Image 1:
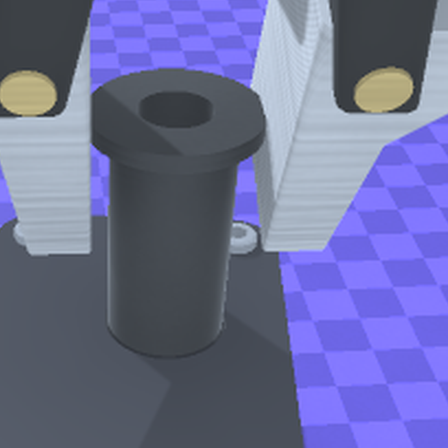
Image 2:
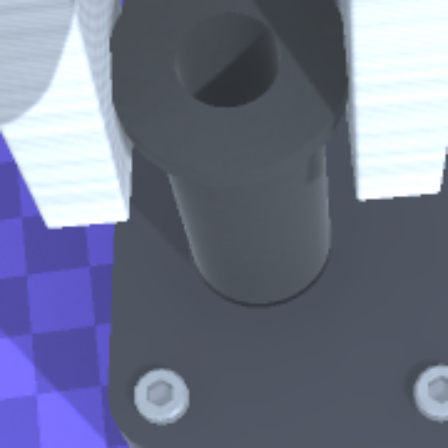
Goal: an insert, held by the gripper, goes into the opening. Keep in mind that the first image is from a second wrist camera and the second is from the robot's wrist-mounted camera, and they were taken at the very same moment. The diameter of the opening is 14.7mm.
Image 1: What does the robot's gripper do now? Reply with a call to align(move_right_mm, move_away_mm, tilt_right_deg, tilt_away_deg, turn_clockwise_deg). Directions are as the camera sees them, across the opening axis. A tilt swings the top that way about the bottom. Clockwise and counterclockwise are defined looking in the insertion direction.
align(0.0, 0.0, 0, 0, 0)
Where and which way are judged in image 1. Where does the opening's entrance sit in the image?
(164, 319)
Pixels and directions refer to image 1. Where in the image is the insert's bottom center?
(164, 318)
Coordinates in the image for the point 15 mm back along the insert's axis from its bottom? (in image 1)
(170, 213)
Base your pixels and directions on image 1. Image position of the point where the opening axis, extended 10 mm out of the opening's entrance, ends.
(168, 251)
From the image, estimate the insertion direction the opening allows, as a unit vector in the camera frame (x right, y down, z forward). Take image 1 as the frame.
[0.00, 0.74, 0.68]
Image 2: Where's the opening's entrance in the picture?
(260, 239)
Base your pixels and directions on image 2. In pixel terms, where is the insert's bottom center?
(260, 238)
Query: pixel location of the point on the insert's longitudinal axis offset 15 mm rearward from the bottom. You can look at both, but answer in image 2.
(245, 153)
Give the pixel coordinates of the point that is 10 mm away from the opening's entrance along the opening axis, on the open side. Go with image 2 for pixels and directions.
(250, 185)
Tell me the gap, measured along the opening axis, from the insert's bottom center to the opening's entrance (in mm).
0
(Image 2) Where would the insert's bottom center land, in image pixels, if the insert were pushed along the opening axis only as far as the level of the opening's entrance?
(260, 239)
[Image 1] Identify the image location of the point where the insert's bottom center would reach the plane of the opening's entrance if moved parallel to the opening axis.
(164, 319)
